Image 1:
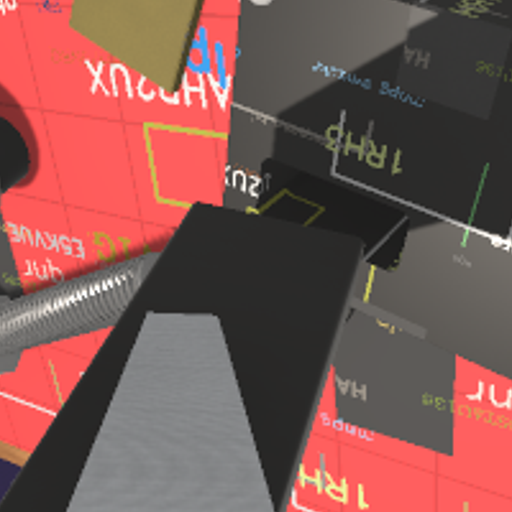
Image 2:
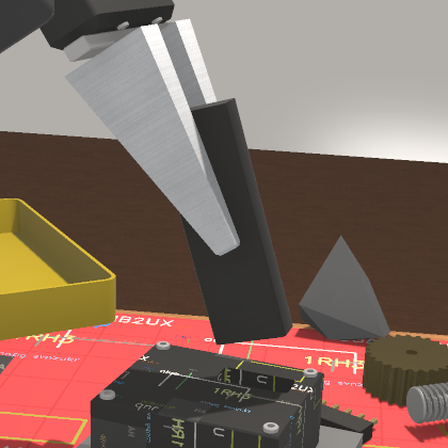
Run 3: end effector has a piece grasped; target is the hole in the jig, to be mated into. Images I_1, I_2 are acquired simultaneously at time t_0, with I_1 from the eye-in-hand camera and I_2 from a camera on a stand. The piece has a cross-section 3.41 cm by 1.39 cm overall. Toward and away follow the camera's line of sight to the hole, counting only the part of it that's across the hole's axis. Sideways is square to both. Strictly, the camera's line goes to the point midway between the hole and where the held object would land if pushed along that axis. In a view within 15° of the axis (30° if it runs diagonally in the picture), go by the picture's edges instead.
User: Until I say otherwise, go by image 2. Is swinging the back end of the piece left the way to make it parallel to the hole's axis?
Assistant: no

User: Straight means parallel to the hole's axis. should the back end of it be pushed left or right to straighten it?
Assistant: right

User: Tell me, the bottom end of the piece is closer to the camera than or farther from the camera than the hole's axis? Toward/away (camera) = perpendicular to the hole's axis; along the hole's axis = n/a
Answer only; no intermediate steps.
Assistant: closer

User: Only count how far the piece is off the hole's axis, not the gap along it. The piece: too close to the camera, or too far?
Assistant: Too close

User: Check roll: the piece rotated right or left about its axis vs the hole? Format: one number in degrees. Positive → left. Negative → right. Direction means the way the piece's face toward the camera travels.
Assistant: -1

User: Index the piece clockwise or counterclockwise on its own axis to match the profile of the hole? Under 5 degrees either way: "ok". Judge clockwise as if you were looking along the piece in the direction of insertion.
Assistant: ok

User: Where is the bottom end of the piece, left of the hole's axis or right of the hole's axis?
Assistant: left

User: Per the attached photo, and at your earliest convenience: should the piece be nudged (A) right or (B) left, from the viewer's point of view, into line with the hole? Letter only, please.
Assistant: A

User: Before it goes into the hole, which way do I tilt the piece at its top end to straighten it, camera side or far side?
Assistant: Camera side

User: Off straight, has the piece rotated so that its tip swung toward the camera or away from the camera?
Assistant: Toward the camera
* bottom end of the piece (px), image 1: x=273, y=249
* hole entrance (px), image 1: x=328, y=214
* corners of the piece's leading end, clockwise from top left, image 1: x=191, y=199, x=365, y=238, x=353, y=297, x=187, y=259
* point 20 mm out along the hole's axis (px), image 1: x=281, y=257
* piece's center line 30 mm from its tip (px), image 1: x=230, y=340
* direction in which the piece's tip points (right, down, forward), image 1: [0.28, -0.58, 0.77]
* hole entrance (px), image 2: x=255, y=379
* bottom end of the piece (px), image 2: x=254, y=335
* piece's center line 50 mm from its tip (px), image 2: x=226, y=230
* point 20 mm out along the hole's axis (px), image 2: x=257, y=340
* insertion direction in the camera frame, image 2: [-0.06, 0.93, 0.36]
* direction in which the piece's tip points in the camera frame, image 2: [0.24, 0.92, 0.30]
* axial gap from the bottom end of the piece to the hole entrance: 24.2 mm
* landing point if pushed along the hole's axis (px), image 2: x=251, y=383
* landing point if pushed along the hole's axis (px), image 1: x=332, y=197

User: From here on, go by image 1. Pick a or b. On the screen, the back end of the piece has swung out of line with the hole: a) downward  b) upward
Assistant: a

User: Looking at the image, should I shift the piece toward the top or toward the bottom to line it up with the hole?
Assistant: Shift it toward the bottom of the image.
